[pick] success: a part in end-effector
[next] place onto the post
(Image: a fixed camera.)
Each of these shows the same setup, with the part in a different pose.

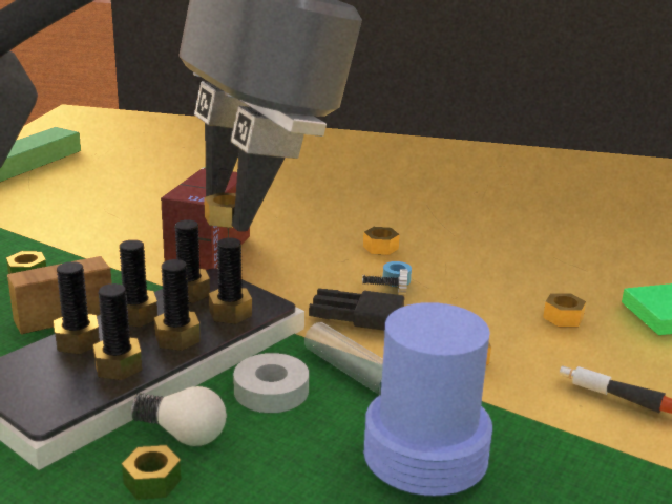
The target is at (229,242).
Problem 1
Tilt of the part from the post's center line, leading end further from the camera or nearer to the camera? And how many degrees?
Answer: Nearer, 2°
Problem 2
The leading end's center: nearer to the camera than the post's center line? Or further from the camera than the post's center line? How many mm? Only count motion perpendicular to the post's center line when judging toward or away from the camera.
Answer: Further, 1.8 mm

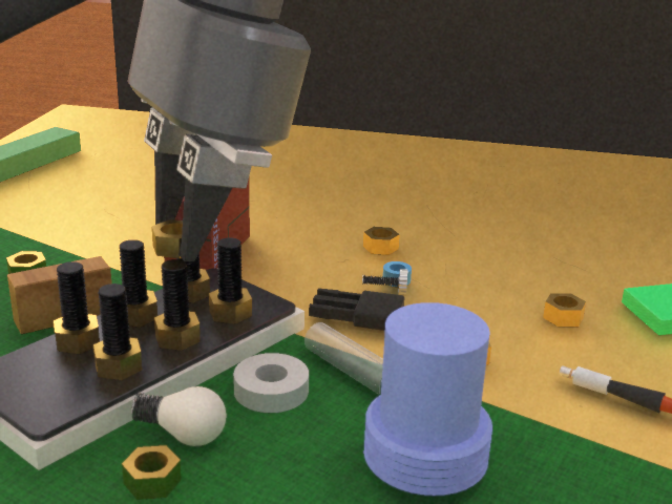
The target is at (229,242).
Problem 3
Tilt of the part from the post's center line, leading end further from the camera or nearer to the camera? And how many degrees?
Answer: Further, 1°
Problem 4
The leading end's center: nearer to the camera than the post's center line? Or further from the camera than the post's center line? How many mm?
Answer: Nearer, 8.4 mm

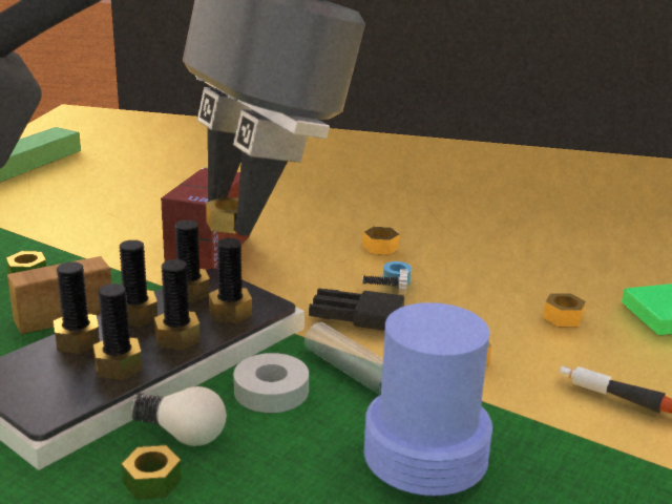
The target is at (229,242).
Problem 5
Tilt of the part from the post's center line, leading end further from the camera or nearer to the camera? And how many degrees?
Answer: 0°
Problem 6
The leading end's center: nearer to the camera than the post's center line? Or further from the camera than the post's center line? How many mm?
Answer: 0.0 mm

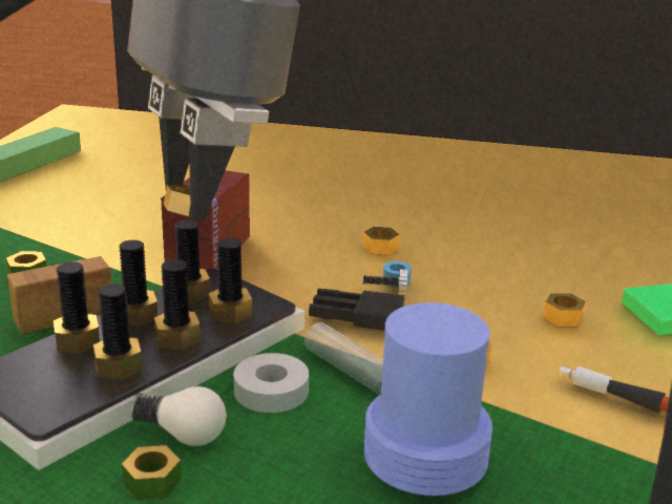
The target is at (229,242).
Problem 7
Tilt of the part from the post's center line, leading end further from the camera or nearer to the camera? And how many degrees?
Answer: Nearer, 9°
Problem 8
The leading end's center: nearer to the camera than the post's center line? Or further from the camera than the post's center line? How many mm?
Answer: Further, 12.5 mm

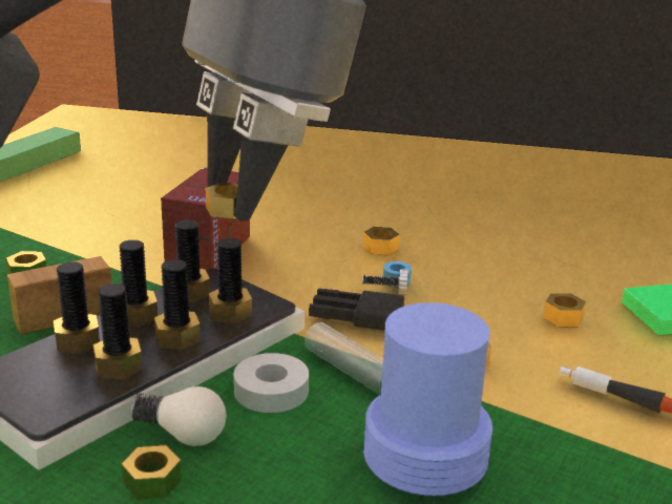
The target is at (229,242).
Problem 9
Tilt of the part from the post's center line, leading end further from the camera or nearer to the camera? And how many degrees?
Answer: 0°
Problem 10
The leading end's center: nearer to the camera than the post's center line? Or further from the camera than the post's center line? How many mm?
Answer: 0.0 mm

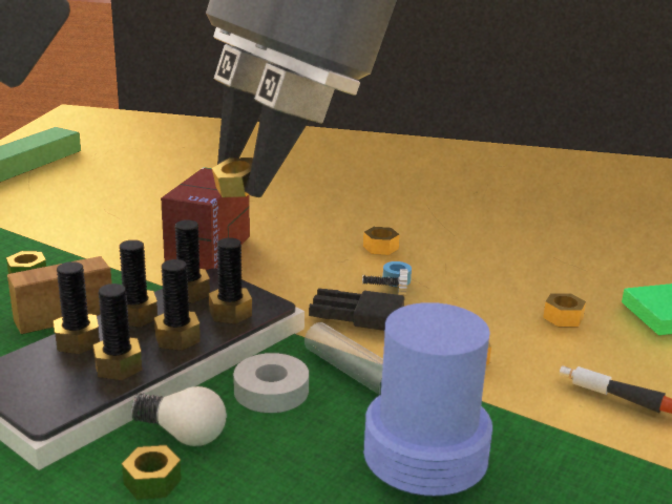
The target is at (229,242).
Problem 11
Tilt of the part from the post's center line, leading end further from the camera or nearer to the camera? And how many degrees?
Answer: Further, 6°
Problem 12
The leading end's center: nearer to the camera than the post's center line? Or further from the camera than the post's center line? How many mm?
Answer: Nearer, 9.1 mm

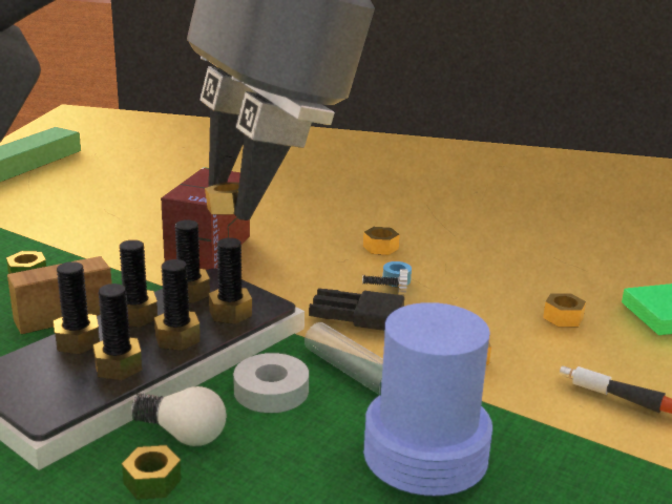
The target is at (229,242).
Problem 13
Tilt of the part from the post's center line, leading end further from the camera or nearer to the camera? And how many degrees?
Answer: Nearer, 7°
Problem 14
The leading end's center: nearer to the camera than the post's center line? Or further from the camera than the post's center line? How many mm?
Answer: Nearer, 3.5 mm

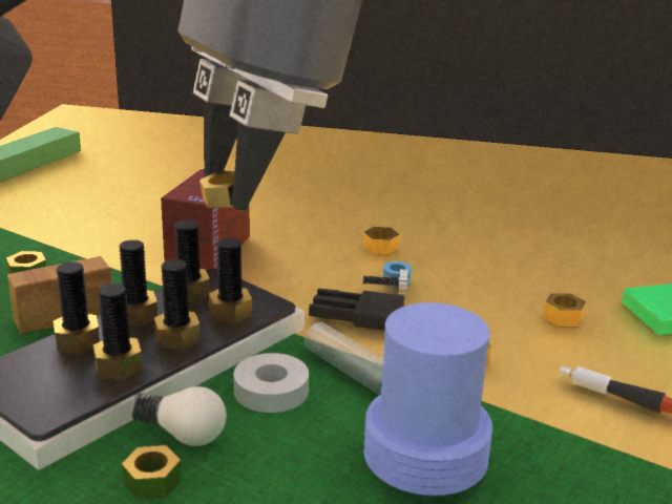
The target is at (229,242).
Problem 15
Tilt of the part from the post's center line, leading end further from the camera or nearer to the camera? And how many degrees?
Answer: Further, 1°
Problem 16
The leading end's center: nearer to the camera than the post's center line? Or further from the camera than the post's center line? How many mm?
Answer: Nearer, 2.6 mm
